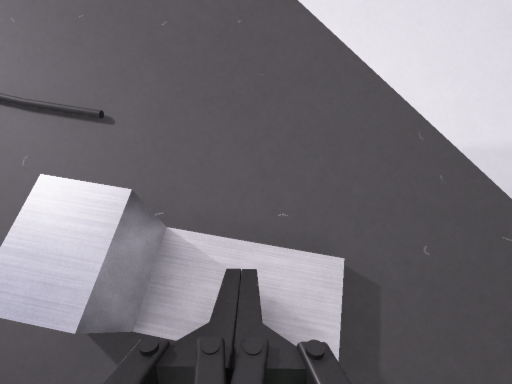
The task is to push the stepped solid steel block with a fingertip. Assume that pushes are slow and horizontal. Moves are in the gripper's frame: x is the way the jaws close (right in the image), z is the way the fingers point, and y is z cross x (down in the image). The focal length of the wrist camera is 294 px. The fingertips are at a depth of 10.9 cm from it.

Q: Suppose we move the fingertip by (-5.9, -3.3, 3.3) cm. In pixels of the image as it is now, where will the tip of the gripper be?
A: (111, 175)

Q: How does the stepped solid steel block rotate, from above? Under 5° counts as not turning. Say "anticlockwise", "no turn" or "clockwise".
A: anticlockwise

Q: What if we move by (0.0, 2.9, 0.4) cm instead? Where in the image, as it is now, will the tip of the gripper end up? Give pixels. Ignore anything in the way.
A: (243, 338)

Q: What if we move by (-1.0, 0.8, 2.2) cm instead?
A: (223, 270)

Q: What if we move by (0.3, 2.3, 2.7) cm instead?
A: (252, 290)

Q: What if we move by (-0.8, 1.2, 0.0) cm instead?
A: (221, 312)

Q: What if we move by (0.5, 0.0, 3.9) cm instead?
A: (257, 236)

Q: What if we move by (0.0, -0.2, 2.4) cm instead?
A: (245, 249)
